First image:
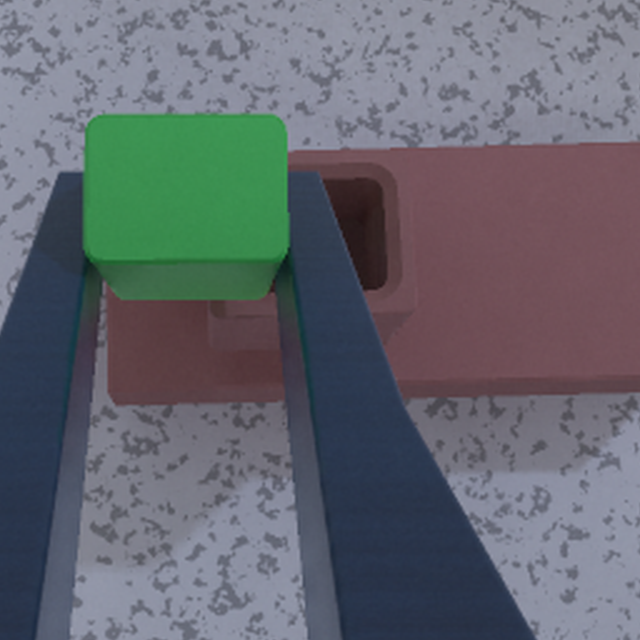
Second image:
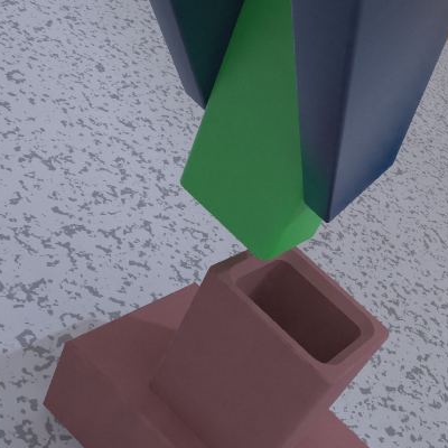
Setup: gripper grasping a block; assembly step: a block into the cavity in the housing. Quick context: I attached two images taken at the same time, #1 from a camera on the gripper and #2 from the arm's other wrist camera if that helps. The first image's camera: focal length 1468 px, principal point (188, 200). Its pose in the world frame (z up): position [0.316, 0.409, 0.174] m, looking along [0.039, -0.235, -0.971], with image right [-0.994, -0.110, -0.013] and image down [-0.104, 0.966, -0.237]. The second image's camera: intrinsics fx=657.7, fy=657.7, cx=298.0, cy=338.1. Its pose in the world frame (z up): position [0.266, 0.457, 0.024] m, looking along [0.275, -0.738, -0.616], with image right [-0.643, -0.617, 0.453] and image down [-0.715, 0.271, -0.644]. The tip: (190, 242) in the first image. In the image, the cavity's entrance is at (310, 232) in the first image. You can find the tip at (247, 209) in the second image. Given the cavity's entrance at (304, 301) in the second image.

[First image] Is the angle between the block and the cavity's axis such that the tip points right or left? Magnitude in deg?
0.1 deg left
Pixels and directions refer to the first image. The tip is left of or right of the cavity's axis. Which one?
left
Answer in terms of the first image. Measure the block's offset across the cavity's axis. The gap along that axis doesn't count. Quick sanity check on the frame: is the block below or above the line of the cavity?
Below
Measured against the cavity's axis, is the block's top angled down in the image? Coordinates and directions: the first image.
yes
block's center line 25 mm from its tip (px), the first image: (188, 220)
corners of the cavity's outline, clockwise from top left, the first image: (231, 178), (384, 174), (390, 287), (235, 291)
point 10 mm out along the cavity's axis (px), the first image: (314, 217)
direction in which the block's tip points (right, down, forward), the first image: [0.01, 0.15, 0.99]
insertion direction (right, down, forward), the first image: [0.01, 0.24, 0.97]
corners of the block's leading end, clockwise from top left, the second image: (178, 182), (235, 163), (313, 235), (261, 262)
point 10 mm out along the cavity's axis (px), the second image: (329, 265)
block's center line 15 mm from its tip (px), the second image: (277, 146)
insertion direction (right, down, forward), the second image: [-0.45, 0.64, 0.62]
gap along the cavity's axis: 9 mm
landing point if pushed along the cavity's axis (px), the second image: (229, 244)
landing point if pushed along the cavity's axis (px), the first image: (191, 254)
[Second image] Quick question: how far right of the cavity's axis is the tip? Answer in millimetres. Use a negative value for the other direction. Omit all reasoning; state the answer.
-19
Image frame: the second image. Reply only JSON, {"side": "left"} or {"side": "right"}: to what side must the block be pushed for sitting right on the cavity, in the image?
{"side": "right"}
